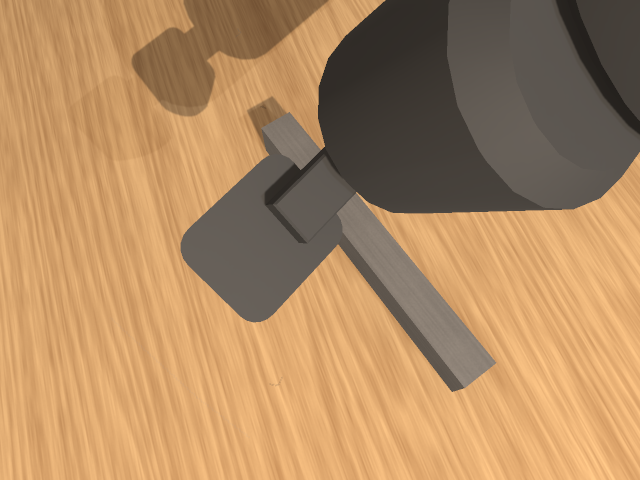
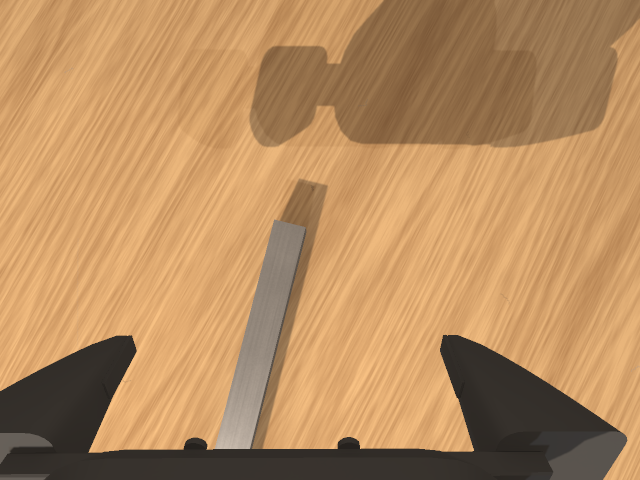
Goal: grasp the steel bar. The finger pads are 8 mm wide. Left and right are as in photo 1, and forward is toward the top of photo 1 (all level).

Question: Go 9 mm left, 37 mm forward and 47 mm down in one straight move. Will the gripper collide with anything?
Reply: No.
